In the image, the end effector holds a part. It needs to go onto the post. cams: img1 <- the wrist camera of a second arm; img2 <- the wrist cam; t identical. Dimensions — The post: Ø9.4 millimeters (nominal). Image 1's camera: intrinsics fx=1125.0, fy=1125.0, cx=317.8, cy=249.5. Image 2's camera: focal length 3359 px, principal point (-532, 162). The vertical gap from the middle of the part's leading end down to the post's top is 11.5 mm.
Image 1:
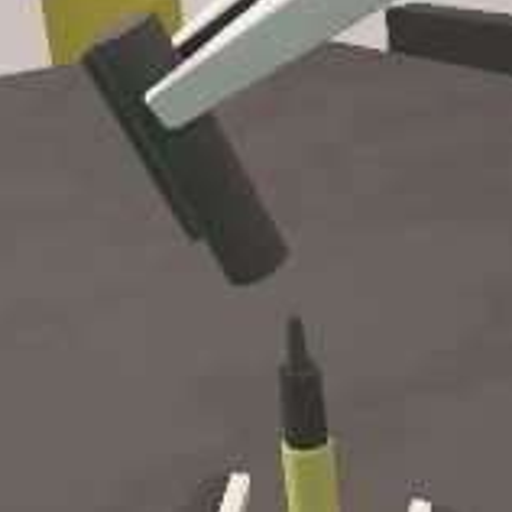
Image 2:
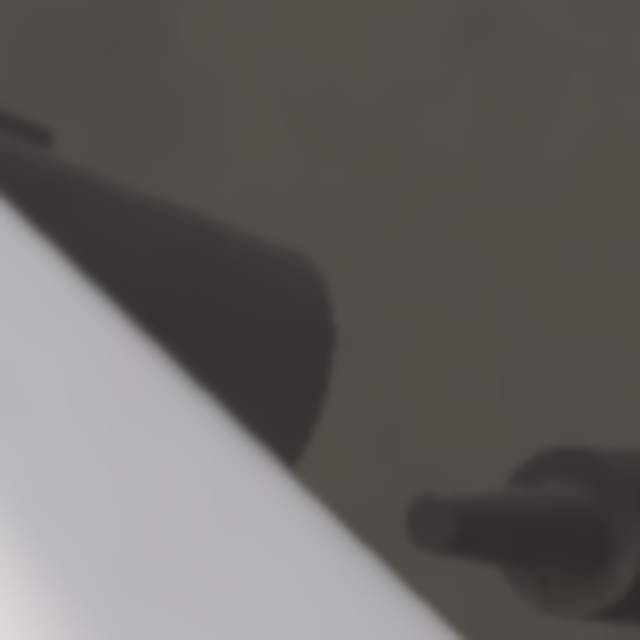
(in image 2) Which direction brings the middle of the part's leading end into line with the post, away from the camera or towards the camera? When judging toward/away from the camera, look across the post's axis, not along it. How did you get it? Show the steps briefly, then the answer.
Image 2: leading end at (242, 388), post at (429, 522)
Image 1: leading end at (259, 265), post at (293, 318)
Let g be the gap along the axis, d the offset away from image 2's camera, and s the offset downward in image 2
s ≈ -5.5 mm
In image 2 it looks 8.4 mm out along the axis: 0.59 g + 0.81 d + 0.02 s = 8.4
In image 1 it looks 11.3 mm out along the axis: 0.92 g - 0.31 d - 0.25 s = 11.3
Solving: g = 11.5 mm, d = 2.1 mm
Answer: towards
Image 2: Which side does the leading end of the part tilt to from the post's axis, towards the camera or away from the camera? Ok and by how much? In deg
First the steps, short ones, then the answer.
Leading end at (242, 388)
10 mm back along its center line: (59, 321)
If it were straight, that would be at (95, 374)
The difference has a component of 50.8 px away from the camera
At about 17.13 px/mm, that's 50.8 / 17.13 = 3.0 mm
Its rear end leans asin(3.0 / 10) = 17° that way, so its leading end points towards the camera
Answer: 17° towards
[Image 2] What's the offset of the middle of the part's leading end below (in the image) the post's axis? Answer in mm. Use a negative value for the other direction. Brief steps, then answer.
Leading end at (242, 388), post at (429, 522)
Gap along the axis ≈ 11.5 mm
Pushed straight on, it lands at (397, 404)
Its miss has a component of 115.3 px up in the image
Scale that way ≈ 21.12 px/mm
Offset = 115.3 / 21.12 = 5.5 mm
Answer: -5.5
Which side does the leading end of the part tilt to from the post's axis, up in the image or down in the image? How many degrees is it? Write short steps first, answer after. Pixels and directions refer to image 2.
Leading end at (242, 388)
10 mm back along its center line: (59, 321)
If it were straight, that would be at (95, 374)
The difference has a component of 51.0 px up in the image
At about 22.59 px/mm, that's 51.0 / 22.59 = 2.3 mm
Its rear end leans asin(2.3 / 10) = 13° that way, so its leading end points down in the image
Answer: 13° down
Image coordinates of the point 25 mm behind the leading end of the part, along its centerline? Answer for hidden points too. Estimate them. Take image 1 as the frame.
(199, 161)
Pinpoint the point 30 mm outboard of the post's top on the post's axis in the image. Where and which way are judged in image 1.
(278, 176)
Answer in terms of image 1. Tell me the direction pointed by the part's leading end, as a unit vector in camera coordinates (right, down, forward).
[0.44, 0.80, 0.41]
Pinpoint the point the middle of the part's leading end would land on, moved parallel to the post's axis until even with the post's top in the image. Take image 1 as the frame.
(265, 318)
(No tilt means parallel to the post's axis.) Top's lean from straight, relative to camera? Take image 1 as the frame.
5° toward the camera.
